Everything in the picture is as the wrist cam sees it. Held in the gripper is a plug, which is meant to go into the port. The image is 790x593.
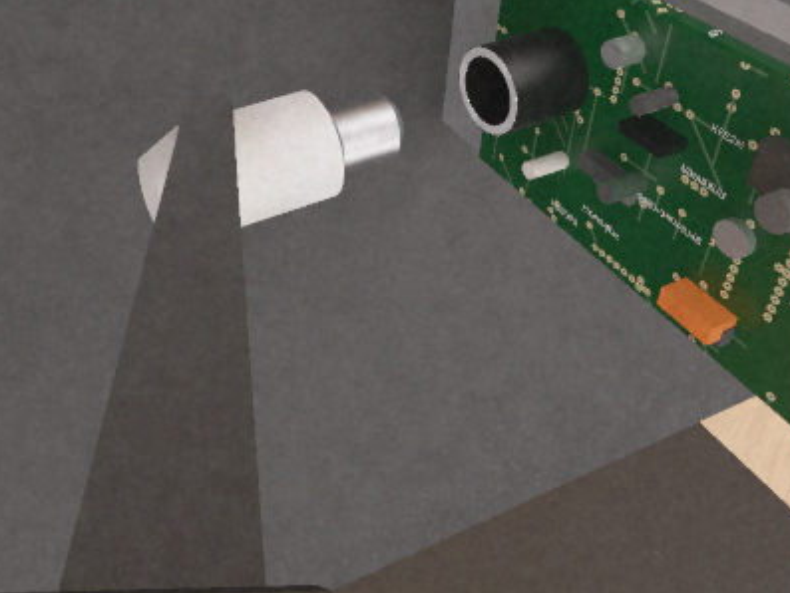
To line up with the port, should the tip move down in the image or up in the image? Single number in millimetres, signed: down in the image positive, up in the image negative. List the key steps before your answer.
Tip at (389, 121), port at (487, 91)
Gap along the axis ≈ 19.9 mm
Pushed straight in, it lands at (487, 92)
Its miss has a component of 1.0 px down in the image
Scale that way ≈ 5.7 px/mm
Offset = 1.0 / 5.7 = 0.2 mm
Answer: -0.2
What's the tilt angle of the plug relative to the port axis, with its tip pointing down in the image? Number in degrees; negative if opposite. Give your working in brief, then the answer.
Tip at (389, 121)
30 mm back along its center line: (227, 170)
If it were straight, that would be at (227, 169)
The difference has a component of 1.1 px down in the image
At about 6.27 px/mm, that's 1.1 / 6.27 = 0.2 mm
Its back end leans asin(0.2 / 30) = 0° that way
Answer: 0
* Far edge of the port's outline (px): (467, 96)
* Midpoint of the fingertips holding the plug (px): (215, 169)
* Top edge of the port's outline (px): (476, 56)
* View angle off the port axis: 56 degrees
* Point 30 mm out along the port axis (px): (336, 135)
